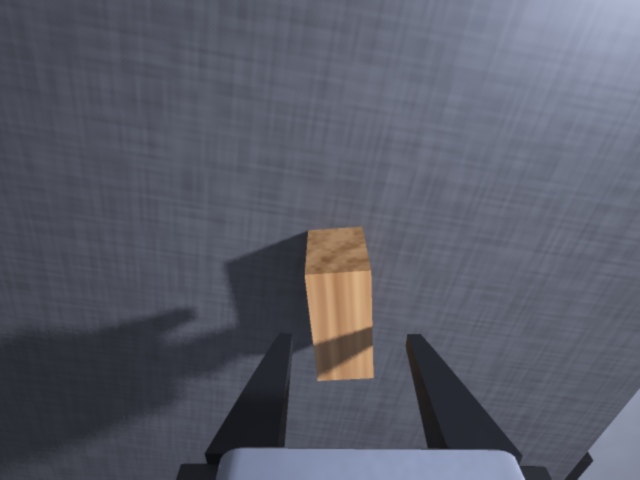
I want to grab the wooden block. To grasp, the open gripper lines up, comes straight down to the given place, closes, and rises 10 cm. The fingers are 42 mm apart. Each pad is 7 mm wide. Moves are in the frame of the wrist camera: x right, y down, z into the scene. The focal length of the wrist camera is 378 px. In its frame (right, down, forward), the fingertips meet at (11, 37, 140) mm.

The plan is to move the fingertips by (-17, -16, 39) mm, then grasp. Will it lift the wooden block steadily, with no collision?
No
